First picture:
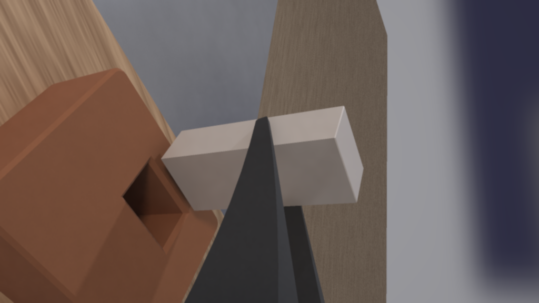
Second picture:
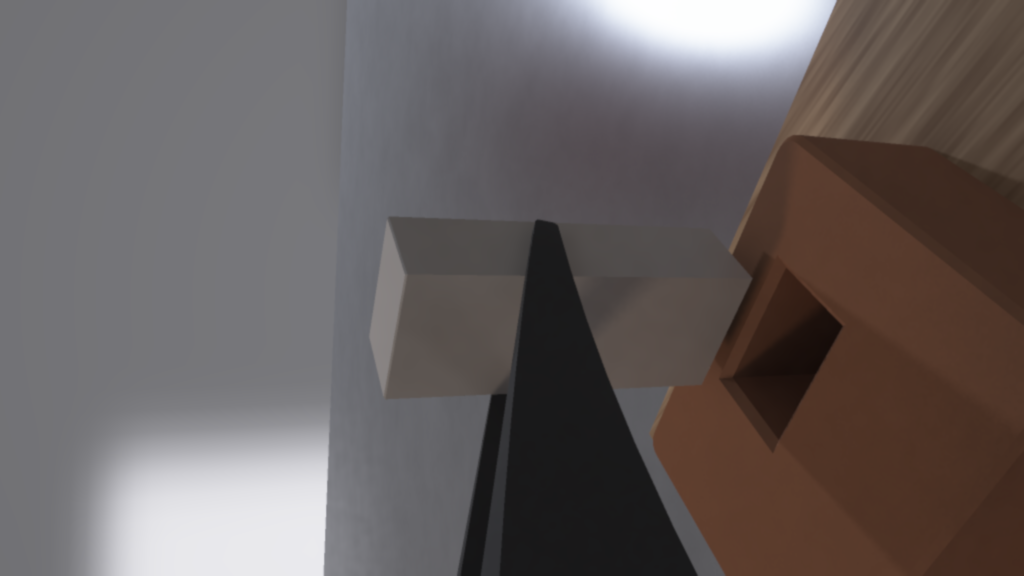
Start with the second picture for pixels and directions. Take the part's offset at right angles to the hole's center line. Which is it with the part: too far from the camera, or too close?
Too far from the camera, 16.5 mm.
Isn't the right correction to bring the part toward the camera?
Yes
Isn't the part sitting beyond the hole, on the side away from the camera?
Yes
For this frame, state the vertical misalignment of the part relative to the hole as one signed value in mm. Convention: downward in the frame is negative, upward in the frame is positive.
+11.1 mm
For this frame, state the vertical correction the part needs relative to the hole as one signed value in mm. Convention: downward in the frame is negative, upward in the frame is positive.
-11.1 mm
